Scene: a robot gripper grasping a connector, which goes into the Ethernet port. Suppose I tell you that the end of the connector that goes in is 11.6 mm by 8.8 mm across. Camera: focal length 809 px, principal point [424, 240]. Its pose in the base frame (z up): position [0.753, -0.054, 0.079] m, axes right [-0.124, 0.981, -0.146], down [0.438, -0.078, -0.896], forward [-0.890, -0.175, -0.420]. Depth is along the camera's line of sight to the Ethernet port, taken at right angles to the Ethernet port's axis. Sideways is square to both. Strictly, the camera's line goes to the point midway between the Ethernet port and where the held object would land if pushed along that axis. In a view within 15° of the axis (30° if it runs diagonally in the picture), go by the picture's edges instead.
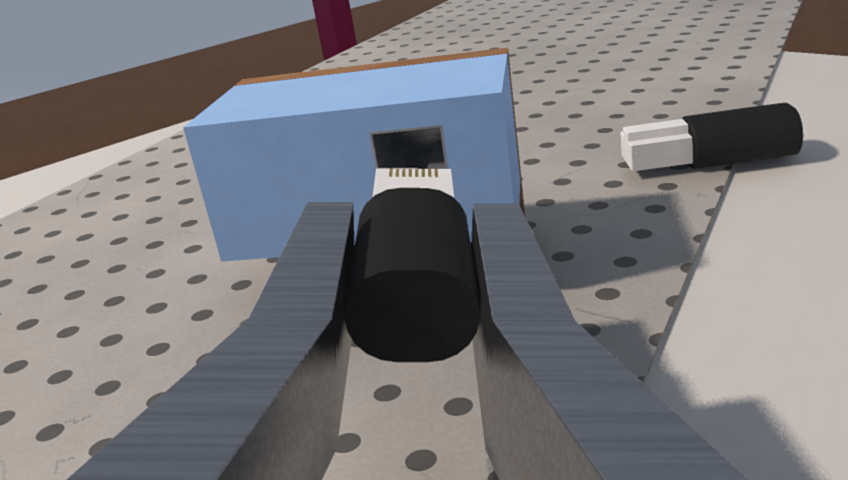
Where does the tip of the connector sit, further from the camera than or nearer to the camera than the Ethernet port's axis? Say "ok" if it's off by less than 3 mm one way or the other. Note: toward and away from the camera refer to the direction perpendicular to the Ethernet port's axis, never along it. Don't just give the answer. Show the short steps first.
Leading end at [413, 187], Ethernet port at [408, 150]
Gap along the axis ≈ 18.6 mm
Pushed straight in, it lands at [427, 148]
Its miss has a component of 8.8 px nearer to the camera
Scale that way ≈ 5.25 px/mm
Offset = 8.8 / 5.25 = 1.7 mm
Final answer: ok

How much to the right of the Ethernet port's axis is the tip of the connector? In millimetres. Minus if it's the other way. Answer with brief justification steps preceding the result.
Leading end at [413, 187], Ethernet port at [408, 150]
Gap along the axis ≈ 18.6 mm
Pushed straight in, it lands at [427, 148]
Its miss has a component of 16.8 px to the right
Scale that way ≈ 5.61 px/mm
Offset = 16.8 / 5.61 = 3.0 mm
Final answer: 3.0

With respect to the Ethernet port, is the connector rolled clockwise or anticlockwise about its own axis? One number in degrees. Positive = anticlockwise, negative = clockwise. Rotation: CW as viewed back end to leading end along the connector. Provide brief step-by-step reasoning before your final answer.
Across its leading end, its midline runs from [376, 187] to [450, 188]
Matched to the Ethernet port, that would run from [377, 193] to [449, 182]
So it's rolled about 9° clockwise
Final answer: -9

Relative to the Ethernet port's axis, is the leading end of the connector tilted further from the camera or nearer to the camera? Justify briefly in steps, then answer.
Leading end at [413, 187]
30 mm back along its center line: [412, 275]
If it were straight, that would be at [380, 279]
The difference has a component of 14.6 px nearer to the camera
At about 6.97 px/mm, that's 14.6 / 6.97 = 2.1 mm
Its back end leans asin(2.1 / 30) = 4° that way, so its leading end points further from the camera
Final answer: Further

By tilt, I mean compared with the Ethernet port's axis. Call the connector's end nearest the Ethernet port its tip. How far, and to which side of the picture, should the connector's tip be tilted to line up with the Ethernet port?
7° to the right

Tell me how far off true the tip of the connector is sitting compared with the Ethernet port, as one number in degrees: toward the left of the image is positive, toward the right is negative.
7°

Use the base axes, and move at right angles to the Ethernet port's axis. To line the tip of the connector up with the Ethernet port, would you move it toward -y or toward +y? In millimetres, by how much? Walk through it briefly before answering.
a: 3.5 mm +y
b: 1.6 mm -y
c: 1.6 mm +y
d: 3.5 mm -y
Move to the right ≈ -3.0 mm, along [0.00, 0.88, -0.48]
Move further from the camera ≈ 1.7 mm, along [0.00, -0.48, -0.88]
y: -3.0 × 0.88 + 1.7 × -0.48 = -3.5 mm
Final answer: d

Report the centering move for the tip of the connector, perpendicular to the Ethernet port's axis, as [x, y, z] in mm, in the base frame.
[0.0, -3.4, 0.0]

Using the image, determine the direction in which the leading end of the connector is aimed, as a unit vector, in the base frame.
[-0.99, -0.14, -0.01]

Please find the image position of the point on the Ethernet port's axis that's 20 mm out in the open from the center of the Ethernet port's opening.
[390, 193]

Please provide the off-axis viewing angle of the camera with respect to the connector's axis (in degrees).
21°

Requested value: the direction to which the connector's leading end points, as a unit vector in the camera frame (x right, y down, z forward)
[-0.01, -0.42, 0.91]
